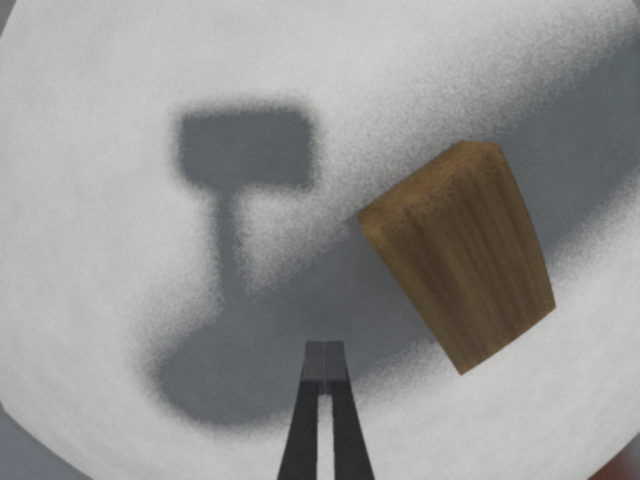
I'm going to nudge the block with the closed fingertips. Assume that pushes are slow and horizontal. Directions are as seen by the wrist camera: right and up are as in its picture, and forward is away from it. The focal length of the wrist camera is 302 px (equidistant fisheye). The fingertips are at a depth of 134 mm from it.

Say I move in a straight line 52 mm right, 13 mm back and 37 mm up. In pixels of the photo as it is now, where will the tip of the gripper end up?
[445, 271]

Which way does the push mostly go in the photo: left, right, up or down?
right

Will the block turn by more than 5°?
No

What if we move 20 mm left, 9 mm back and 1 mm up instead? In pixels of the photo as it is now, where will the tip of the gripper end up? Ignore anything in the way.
[278, 352]
